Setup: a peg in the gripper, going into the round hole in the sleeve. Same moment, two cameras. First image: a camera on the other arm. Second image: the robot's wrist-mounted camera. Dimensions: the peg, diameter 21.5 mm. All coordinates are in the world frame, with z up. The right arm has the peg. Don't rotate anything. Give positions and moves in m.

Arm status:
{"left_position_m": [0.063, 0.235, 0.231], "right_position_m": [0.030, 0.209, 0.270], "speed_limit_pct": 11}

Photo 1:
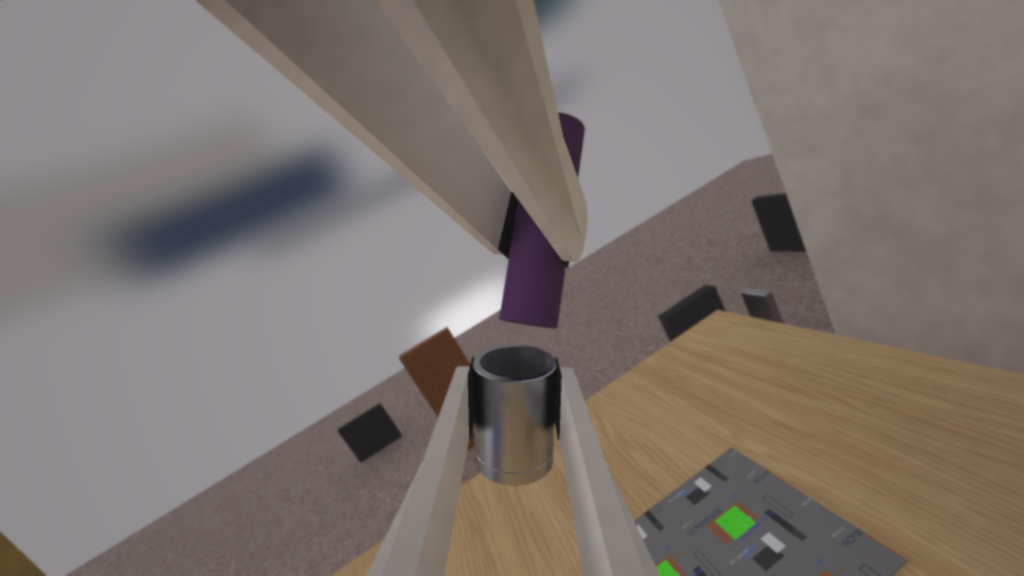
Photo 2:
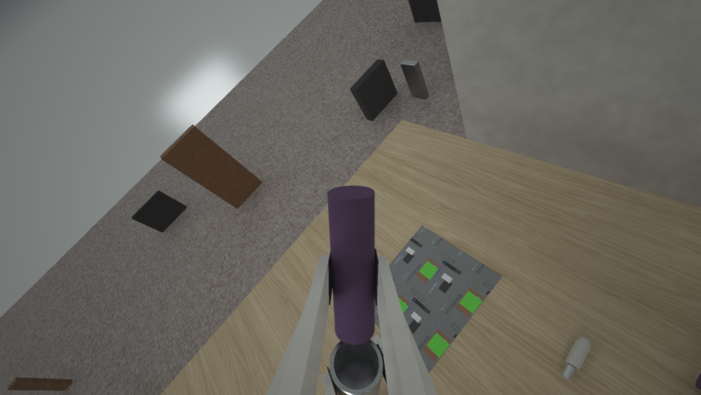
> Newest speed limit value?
11%
